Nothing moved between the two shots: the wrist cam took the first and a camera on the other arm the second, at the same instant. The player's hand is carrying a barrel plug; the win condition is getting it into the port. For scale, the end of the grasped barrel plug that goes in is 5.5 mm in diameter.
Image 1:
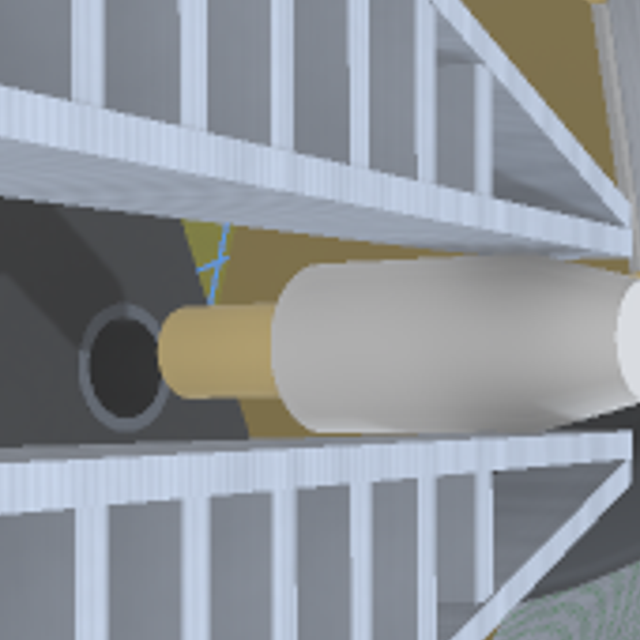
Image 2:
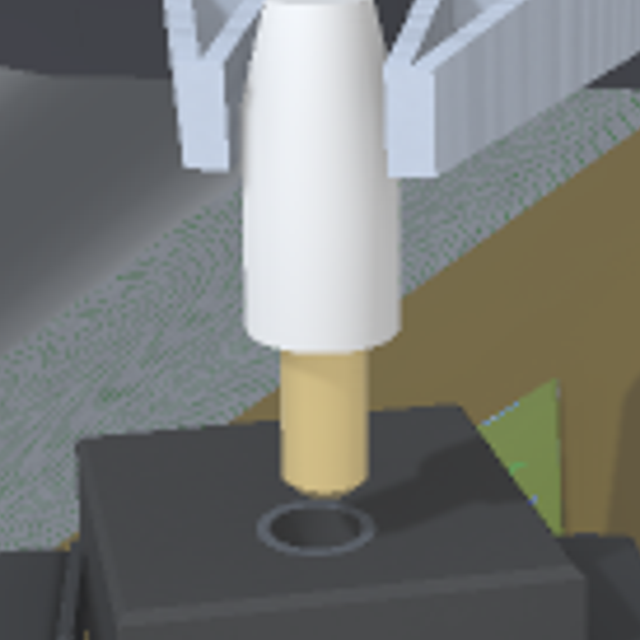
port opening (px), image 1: (125, 367)
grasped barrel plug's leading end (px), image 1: (179, 352)
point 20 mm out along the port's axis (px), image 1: (394, 361)
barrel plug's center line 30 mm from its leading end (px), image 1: (611, 340)
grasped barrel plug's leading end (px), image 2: (325, 485)
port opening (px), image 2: (315, 528)
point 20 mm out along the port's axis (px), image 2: (311, 238)
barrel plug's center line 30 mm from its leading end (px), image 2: (318, 29)
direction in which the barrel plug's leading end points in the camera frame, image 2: [0.03, 0.96, 0.27]
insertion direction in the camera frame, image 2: [0.03, 0.96, 0.27]
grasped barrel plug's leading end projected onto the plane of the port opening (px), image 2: (325, 534)
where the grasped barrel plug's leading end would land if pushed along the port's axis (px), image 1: (135, 354)
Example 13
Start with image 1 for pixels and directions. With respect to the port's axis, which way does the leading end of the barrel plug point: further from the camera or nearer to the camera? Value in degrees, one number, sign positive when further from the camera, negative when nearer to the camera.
0
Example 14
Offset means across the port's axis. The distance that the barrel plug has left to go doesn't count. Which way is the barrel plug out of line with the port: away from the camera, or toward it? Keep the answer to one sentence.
It is out of line away from the camera.
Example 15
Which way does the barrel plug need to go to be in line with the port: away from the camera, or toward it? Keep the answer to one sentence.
It needs to go toward the camera.
